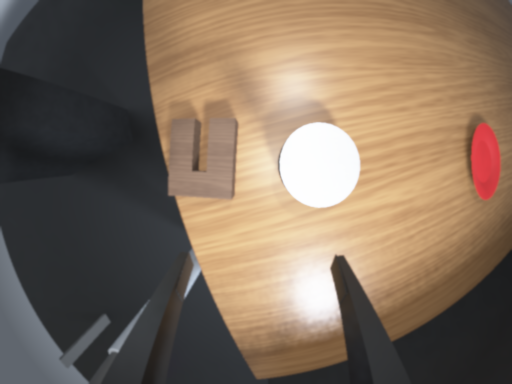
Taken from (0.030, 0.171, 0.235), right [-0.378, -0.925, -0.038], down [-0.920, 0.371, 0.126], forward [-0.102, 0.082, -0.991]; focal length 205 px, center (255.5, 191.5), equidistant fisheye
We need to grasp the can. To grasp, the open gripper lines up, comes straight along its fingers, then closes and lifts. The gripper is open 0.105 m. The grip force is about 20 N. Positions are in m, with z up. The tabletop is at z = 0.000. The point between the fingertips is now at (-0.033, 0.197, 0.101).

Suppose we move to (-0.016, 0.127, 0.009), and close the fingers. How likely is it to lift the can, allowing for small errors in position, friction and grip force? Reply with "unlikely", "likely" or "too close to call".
too close to call

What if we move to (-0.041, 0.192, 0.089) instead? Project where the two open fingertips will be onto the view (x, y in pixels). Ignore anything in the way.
(206, 259) and (335, 260)

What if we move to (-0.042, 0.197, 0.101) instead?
(197, 268) and (335, 270)
